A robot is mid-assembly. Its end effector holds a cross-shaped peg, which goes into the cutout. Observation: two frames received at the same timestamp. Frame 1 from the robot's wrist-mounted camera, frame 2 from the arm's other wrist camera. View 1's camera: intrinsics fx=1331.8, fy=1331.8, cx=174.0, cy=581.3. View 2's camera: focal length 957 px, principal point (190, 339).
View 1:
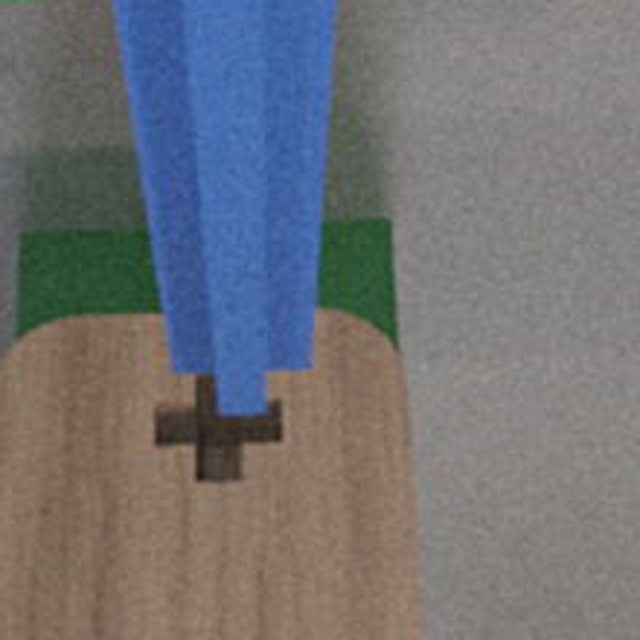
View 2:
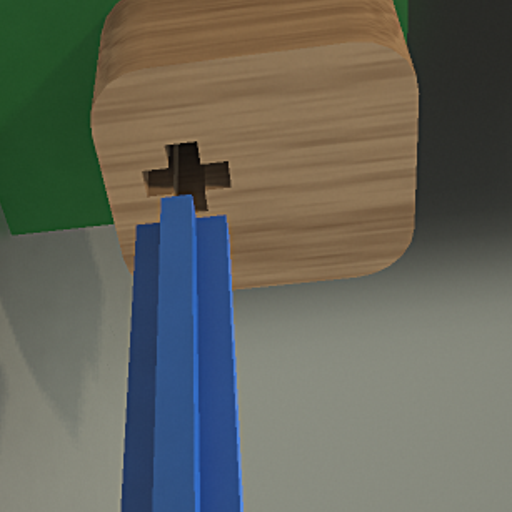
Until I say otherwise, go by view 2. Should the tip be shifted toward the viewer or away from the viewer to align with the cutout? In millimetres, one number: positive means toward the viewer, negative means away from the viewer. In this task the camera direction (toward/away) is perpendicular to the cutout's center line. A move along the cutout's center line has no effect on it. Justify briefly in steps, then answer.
View 2: tip at (183, 228), cutout at (186, 179)
View 1: tip at (241, 354), cutout at (218, 422)
Let g be the gap along the axis, d the offset away from view 2's camera, and s the offset to the right in view 2
s ≈ -0.5 mm
In view 2 it looks 7.0 mm out along the axis: 0.59 g + 0.81 d = 7.0
In view 1 it looks 2.7 mm across the axis (right is positive): -0.98 d - 0.21 s = 2.7
Solving: g = 15.5 mm, d = -2.6 mm
=> -2.6

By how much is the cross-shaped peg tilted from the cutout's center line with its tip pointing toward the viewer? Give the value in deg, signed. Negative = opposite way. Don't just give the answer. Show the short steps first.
If it were straight, the cross-shaped peg would be seen about 39° from end-on
It's seen about 39° from end-on
Its tail end leans 39 - 39 = 0°
=> 0

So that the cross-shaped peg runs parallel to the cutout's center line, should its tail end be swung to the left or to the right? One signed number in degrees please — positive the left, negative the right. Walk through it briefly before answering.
Tip at (183, 228)
30 mm back along its center line: (183, 384)
If it were straight, that would be at (181, 384)
The difference has a component of 1.1 px to the right
At about 8.22 px/mm, that's 1.1 / 8.22 = 0.1 mm
Its tail end leans asin(0.1 / 30) = 0° that way
=> 0
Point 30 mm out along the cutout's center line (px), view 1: (205, 278)
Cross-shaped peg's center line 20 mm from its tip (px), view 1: (236, 243)
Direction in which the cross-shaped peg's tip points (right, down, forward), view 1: [0.07, 0.28, 0.96]
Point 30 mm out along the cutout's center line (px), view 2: (186, 312)
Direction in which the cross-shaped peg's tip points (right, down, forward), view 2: [0.00, -0.72, 0.70]
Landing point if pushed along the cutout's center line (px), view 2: (183, 165)
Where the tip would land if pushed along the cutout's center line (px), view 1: (244, 420)
